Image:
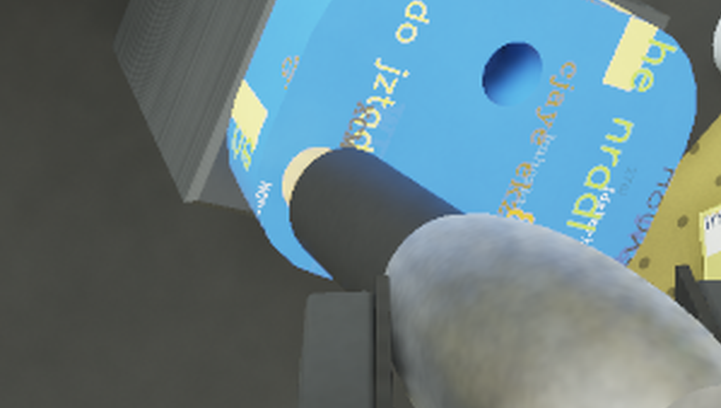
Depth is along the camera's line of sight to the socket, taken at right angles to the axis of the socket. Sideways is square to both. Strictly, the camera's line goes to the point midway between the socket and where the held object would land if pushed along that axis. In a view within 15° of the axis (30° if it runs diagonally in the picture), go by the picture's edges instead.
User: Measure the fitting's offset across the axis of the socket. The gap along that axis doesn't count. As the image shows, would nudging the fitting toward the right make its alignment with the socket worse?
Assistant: No
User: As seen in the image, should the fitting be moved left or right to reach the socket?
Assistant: Right
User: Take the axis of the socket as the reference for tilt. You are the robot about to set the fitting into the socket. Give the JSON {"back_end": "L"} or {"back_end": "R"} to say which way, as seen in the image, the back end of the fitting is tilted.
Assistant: {"back_end": "R"}
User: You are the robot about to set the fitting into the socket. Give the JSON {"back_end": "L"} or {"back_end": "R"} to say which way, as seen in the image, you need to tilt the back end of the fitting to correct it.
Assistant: {"back_end": "L"}
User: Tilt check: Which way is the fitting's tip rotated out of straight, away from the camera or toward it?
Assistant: The tip is rotated 9° away from the camera.
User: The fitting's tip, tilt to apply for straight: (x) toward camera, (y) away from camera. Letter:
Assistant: x
